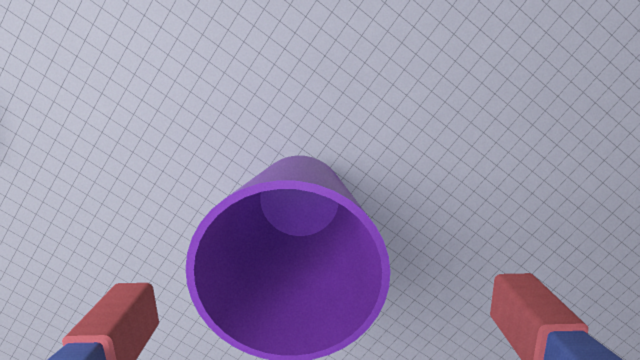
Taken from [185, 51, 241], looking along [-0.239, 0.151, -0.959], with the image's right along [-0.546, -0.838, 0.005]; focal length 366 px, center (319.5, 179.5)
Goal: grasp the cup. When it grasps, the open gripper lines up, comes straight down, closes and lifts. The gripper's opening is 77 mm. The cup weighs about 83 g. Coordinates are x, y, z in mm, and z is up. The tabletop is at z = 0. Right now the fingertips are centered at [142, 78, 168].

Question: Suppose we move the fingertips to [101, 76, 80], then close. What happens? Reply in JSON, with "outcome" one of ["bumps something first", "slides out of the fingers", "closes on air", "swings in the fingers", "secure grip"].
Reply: {"outcome": "secure grip"}

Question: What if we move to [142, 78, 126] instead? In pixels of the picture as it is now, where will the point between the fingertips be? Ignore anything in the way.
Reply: [322, 226]

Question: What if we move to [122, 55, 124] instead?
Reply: [406, 235]

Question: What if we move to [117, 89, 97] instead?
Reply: [331, 256]

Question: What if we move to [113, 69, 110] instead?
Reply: [379, 256]

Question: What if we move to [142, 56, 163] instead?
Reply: [399, 244]

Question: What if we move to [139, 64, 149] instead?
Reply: [369, 243]

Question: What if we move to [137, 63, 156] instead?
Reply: [380, 259]
